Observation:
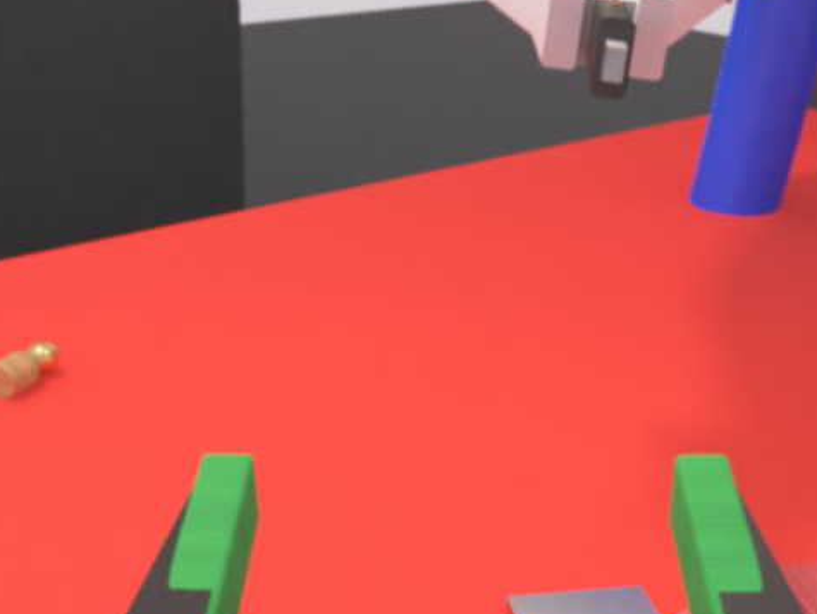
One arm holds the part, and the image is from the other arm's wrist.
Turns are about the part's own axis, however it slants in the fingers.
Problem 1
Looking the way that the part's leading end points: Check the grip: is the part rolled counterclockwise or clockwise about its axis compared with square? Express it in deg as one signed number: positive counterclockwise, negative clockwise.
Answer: 0

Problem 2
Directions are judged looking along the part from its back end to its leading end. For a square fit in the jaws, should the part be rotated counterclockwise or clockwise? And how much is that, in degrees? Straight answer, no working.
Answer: 0 degrees
